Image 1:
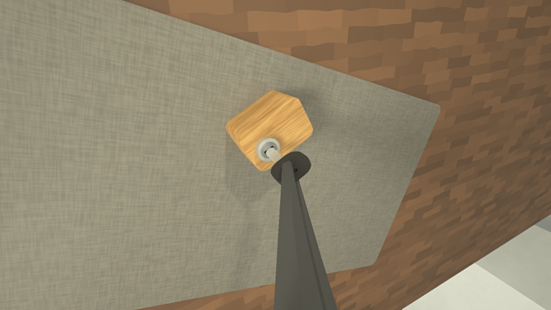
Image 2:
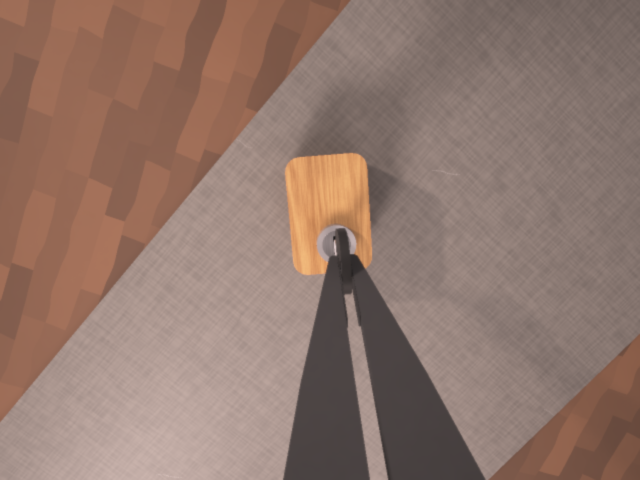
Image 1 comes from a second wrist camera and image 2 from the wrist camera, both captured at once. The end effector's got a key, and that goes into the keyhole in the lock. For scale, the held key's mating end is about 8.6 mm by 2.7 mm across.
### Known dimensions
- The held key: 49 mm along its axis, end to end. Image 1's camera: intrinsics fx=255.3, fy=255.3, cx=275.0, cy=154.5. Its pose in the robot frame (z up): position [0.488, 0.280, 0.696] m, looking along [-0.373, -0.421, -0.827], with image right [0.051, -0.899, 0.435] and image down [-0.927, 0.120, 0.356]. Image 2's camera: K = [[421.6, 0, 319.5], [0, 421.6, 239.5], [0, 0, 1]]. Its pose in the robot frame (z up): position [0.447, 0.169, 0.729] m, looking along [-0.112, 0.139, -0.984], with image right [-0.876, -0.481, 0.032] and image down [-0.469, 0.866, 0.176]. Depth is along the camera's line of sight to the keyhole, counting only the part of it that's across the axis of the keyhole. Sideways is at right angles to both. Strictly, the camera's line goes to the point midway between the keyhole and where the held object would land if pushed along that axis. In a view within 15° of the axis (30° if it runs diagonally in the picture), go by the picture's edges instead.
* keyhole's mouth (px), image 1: (269, 150)
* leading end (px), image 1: (269, 150)
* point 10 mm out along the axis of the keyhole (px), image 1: (274, 154)
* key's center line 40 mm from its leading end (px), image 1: (293, 170)
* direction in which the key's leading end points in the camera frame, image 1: [-0.44, -0.36, 0.82]
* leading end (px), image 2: (336, 244)
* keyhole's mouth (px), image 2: (336, 244)
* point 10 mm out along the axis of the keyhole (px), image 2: (338, 248)
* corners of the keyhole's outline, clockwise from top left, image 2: (332, 236), (339, 235), (340, 253), (334, 253)
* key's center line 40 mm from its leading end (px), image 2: (344, 262)
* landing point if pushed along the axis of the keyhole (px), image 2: (336, 244)
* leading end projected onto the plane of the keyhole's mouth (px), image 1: (269, 150)
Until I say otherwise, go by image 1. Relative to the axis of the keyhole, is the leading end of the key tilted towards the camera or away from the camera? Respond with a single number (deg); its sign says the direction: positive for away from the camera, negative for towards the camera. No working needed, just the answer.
-0.4
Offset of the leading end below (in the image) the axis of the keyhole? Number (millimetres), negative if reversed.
-0.1
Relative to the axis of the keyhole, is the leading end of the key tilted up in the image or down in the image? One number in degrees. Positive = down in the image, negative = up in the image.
-0.2
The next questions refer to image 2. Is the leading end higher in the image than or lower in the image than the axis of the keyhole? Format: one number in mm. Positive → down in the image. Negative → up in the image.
-0.1
